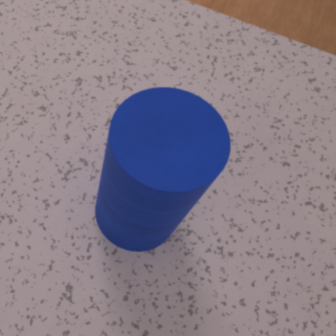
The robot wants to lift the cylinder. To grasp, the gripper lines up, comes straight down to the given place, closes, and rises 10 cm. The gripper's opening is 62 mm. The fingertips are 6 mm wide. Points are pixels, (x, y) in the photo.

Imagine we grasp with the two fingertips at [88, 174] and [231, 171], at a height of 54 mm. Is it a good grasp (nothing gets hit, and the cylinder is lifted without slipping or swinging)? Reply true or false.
true
